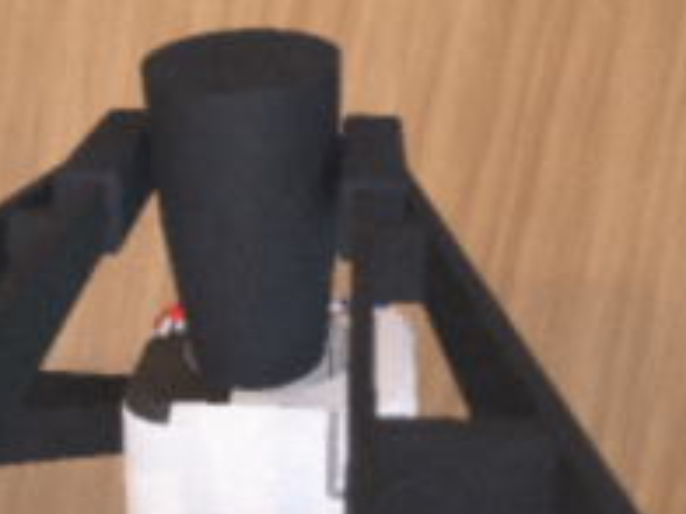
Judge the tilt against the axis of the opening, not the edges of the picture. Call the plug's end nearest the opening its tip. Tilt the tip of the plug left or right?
Left
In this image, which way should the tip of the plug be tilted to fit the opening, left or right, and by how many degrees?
Left, 3 degrees
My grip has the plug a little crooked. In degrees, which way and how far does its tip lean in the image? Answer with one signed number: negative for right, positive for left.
-3°
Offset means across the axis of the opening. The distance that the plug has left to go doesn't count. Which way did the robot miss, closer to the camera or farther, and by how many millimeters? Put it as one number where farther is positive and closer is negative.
-5.6 mm
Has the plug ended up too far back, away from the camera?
No
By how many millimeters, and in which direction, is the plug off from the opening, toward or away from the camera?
5.6 mm toward the camera
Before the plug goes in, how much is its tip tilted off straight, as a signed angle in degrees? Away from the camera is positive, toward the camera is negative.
+5°
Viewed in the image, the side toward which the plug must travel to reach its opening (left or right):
Right
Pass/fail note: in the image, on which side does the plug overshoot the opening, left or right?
Left
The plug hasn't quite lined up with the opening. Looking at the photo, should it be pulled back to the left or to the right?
It should be pulled back to the right.
